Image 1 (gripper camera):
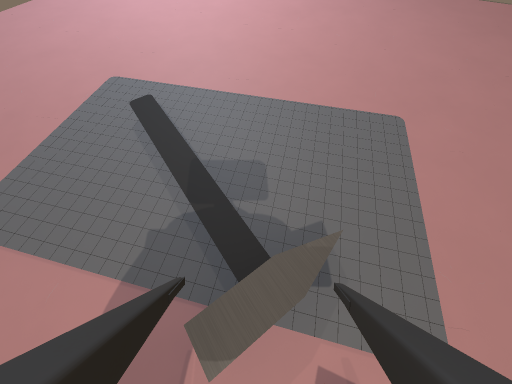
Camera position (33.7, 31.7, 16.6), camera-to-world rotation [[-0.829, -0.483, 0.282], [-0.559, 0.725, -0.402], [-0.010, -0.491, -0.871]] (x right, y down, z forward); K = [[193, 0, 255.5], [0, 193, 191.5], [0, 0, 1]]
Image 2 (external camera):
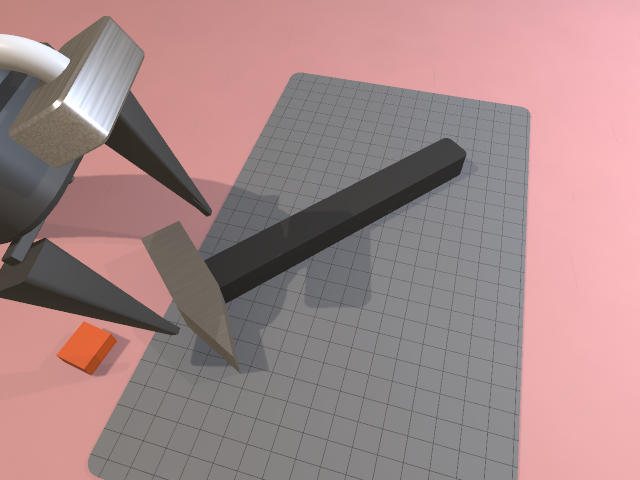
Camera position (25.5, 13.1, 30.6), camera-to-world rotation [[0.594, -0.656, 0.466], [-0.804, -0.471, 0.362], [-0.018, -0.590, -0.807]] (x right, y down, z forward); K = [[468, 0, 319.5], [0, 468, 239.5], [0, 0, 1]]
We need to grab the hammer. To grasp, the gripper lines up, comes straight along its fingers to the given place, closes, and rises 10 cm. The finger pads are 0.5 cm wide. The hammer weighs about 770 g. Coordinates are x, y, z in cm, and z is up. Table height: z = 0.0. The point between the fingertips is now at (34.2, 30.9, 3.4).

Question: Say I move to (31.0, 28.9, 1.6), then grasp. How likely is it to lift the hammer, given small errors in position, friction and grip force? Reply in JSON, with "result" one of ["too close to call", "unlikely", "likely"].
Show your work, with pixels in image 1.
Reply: Open fingertips: (247, 284) and (380, 289)
Their height above the table: 1.6 cm
Way in: a finger hits the hammer at (245, 302).
Answer: {"result": "unlikely"}

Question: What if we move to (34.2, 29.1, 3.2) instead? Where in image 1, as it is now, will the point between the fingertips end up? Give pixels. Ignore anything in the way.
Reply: (274, 257)
